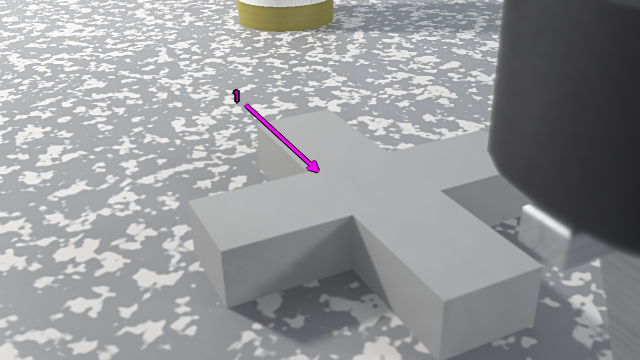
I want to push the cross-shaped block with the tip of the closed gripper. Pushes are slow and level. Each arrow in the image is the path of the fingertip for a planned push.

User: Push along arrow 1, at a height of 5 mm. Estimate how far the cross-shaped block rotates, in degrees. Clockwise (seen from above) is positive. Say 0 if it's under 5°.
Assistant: 0
